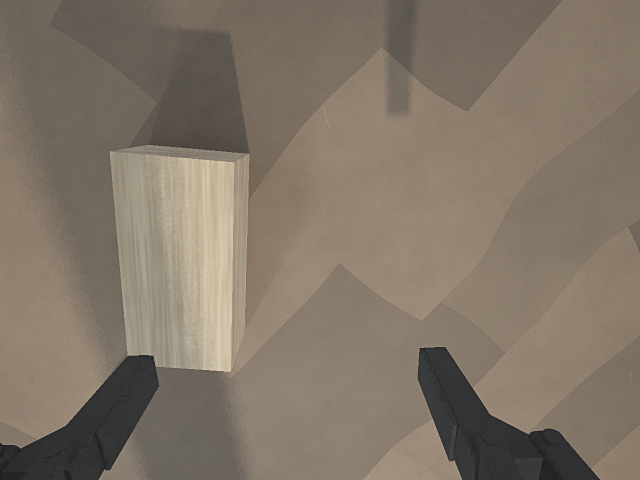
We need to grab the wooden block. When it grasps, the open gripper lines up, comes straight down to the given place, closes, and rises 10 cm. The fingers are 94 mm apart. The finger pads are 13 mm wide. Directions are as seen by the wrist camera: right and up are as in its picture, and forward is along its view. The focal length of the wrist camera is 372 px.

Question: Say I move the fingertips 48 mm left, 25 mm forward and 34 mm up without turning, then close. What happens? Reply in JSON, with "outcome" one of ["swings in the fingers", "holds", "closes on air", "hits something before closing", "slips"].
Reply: {"outcome": "holds"}

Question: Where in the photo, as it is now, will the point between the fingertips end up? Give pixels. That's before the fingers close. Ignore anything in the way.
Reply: (179, 266)

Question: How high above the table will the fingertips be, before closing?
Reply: 28 mm

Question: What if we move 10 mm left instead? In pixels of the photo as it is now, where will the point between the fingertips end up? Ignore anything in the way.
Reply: (259, 366)

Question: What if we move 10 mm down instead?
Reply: (287, 393)

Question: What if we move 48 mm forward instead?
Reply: (296, 333)
